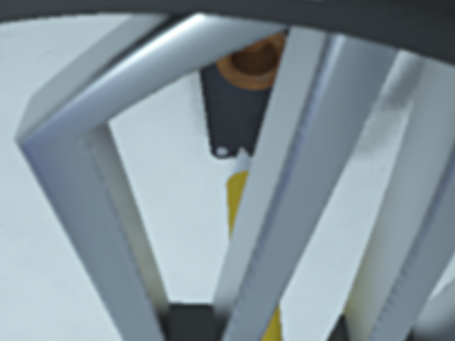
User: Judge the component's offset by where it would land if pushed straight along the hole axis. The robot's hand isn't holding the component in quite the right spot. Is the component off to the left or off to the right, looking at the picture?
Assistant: It's off to the left.
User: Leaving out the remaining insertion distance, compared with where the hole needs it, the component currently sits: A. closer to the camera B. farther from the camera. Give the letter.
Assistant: B
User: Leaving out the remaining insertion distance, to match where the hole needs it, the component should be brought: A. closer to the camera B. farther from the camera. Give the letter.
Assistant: A
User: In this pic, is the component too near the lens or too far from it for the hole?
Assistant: Too far
